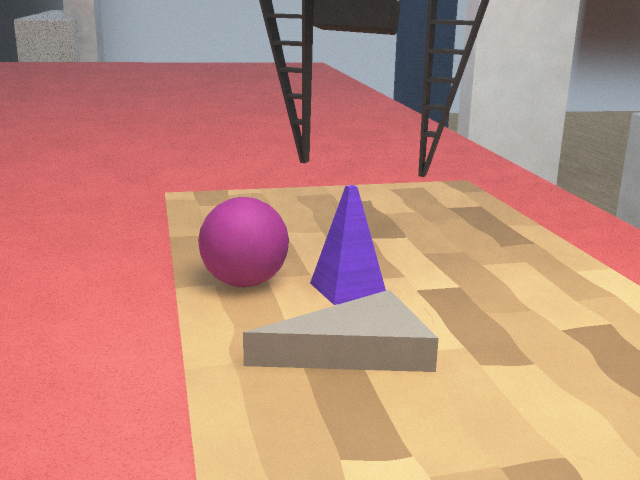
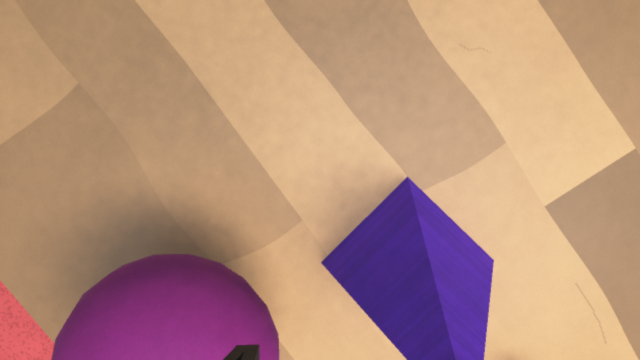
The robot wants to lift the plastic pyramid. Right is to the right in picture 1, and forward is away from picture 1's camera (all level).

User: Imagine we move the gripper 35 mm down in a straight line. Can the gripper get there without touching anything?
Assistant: Yes
